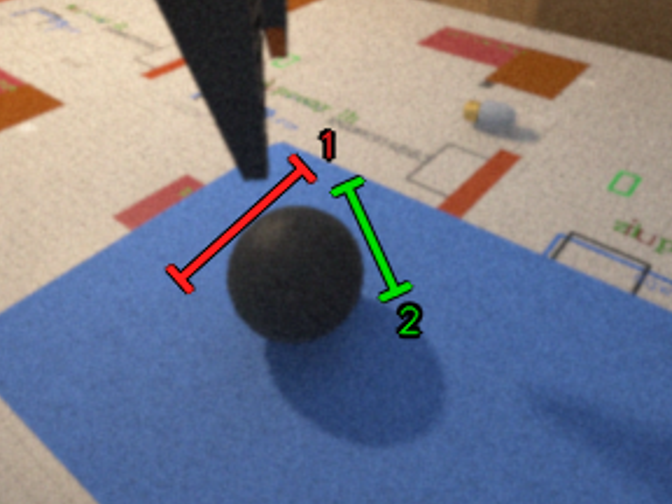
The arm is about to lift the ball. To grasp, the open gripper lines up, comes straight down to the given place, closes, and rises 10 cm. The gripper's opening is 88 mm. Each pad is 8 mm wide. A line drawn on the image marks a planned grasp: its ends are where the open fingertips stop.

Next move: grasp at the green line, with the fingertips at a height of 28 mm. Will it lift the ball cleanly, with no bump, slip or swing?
No.
